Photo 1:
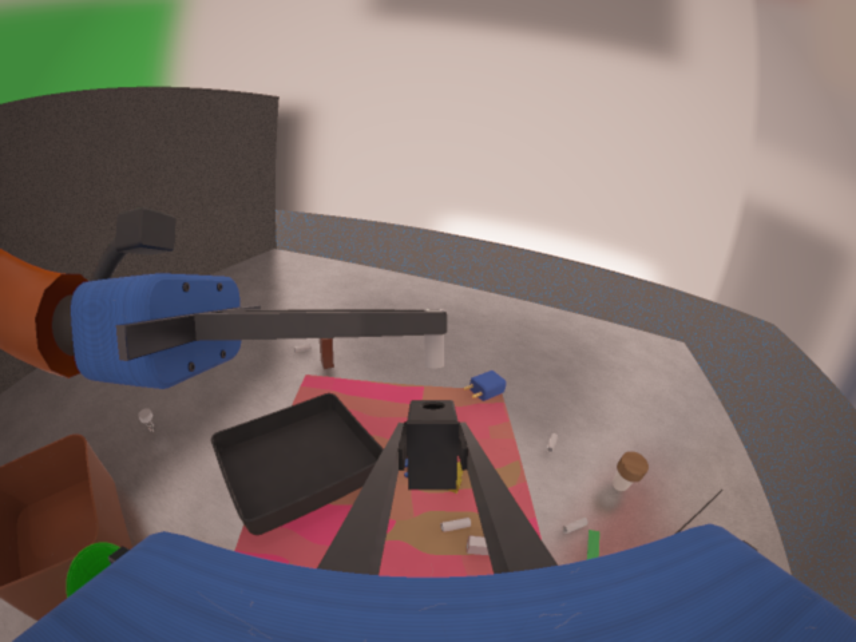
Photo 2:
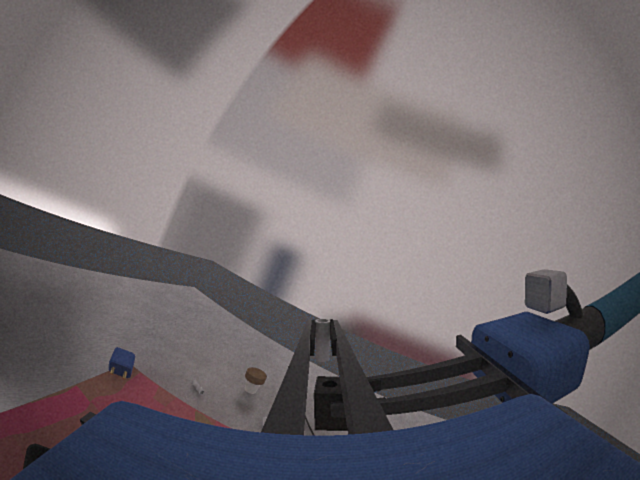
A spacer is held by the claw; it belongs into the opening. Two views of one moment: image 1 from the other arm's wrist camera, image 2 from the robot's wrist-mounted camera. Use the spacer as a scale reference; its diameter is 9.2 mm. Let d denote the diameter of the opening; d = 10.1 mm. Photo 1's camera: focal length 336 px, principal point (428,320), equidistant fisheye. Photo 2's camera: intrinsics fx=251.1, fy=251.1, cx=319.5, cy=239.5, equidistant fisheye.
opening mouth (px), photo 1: (432,405)
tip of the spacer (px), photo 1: (434,366)
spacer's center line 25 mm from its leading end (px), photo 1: (434,314)
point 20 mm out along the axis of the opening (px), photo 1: (433,365)
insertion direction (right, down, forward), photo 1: [0.00, 1.00, 0.09]
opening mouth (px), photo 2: (329,383)
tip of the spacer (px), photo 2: (322,359)
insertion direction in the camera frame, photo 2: [0.01, 1.00, -0.02]
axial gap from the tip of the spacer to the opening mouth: 18.5 mm
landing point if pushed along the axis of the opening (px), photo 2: (322,382)
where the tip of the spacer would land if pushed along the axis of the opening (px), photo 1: (434,402)

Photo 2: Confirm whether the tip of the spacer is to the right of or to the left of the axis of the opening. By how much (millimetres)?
left, 4.8 mm

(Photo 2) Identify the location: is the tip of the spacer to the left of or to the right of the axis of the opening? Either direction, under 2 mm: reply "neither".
left

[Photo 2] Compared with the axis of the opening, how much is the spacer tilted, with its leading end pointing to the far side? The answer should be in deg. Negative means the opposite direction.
+0.2
